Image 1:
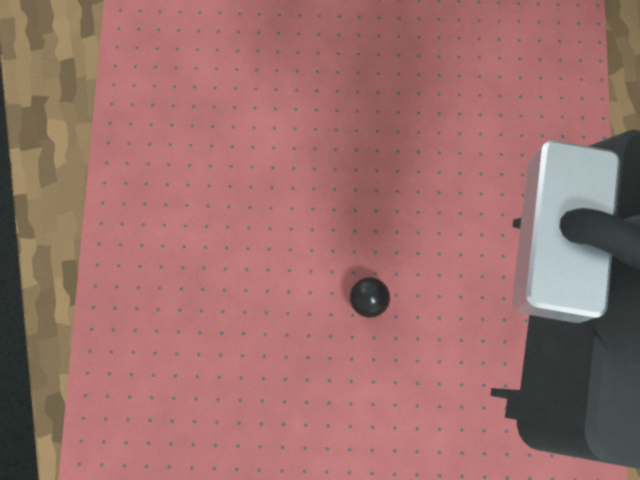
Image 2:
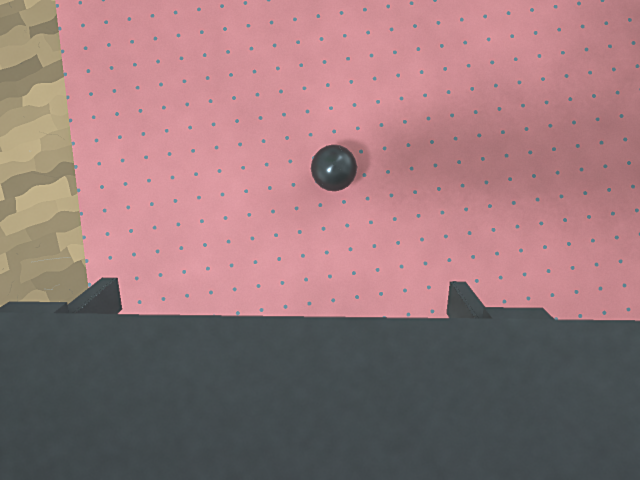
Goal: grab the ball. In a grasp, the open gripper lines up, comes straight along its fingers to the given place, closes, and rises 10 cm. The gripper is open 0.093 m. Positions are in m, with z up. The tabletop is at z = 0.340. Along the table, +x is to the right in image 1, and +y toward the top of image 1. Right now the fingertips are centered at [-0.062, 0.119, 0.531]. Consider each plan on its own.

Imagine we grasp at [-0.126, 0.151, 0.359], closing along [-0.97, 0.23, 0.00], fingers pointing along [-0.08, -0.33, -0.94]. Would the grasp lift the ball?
Yes

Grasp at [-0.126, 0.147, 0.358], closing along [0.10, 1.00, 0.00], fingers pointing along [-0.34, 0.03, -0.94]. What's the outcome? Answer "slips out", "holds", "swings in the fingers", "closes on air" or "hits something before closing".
holds

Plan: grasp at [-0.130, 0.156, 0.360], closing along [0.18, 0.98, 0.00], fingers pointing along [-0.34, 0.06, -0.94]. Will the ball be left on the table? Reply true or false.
false

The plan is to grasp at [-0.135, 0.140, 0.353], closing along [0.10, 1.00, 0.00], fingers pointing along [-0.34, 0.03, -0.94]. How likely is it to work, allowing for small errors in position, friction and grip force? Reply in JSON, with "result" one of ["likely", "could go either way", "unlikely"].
{"result": "likely"}
